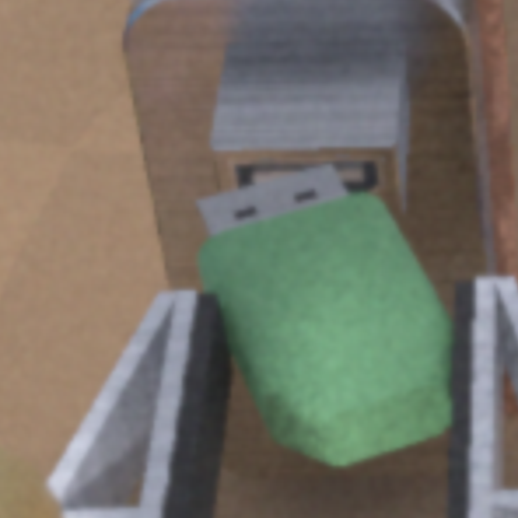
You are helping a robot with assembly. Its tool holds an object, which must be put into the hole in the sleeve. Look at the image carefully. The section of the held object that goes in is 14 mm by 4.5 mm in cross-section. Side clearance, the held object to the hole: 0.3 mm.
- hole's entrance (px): (307, 181)
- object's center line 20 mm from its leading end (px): (329, 316)
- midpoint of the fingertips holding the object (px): (343, 324)
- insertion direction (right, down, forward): [-0.05, -0.70, 0.72]
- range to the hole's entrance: 24.9 cm
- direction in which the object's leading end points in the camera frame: [-0.42, -0.63, 0.65]
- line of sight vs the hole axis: 38°
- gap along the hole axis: 6.2 mm
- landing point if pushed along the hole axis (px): (270, 160)
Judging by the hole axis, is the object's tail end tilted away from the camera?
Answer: no
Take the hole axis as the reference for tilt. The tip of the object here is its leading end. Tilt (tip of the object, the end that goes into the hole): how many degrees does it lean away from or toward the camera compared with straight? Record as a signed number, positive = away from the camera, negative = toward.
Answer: 5°
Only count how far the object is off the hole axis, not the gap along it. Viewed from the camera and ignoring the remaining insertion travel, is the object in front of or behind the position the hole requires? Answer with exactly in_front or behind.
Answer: in_front
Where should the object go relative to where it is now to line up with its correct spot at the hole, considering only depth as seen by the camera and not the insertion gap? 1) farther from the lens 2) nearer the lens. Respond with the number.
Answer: 1
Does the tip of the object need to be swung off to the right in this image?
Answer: Yes.
